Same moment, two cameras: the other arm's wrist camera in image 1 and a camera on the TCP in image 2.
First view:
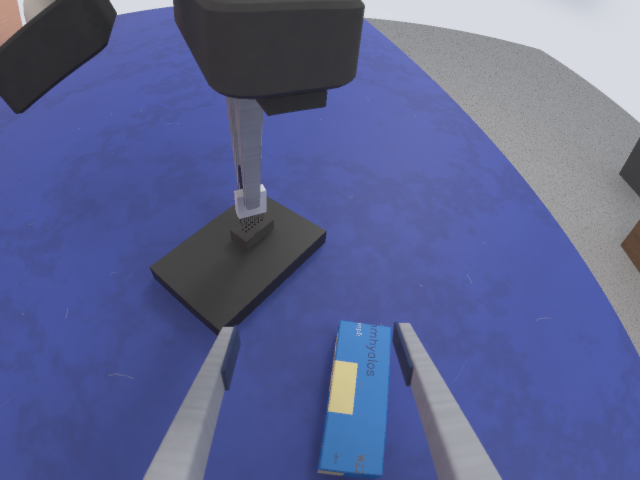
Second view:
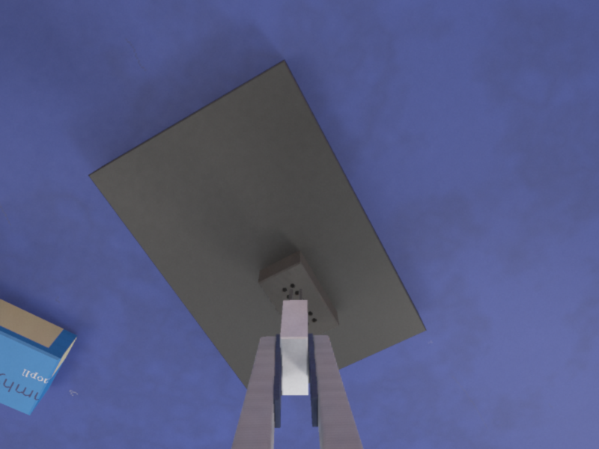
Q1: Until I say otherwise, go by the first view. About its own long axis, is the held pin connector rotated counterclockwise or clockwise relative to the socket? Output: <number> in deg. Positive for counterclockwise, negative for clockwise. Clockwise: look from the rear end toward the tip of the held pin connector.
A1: -28
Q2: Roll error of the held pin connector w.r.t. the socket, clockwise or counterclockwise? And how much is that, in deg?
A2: Clockwise, 28 degrees
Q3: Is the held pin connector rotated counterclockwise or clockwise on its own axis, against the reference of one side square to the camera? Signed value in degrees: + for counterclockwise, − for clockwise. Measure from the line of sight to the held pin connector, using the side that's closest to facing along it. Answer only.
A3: +15
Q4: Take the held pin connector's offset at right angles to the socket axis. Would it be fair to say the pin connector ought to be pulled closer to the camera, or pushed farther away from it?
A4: pushed
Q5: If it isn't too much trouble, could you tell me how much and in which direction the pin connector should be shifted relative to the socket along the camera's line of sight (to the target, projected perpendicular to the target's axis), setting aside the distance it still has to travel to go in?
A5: 1.0 mm away from the camera
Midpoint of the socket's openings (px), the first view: x=252, y=224
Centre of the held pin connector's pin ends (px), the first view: x=251, y=221
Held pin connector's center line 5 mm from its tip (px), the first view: x=251, y=215
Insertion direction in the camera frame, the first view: [-0.08, 0.68, 0.73]
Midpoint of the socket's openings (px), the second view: x=299, y=305
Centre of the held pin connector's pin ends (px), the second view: x=296, y=310
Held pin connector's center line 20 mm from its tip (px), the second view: x=294, y=357
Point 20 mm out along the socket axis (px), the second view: x=300, y=349
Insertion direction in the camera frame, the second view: [-0.01, -0.36, 0.93]
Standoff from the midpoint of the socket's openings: 3.2 mm
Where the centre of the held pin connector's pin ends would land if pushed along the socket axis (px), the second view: x=296, y=304
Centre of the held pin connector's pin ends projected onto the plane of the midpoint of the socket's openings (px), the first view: x=252, y=225
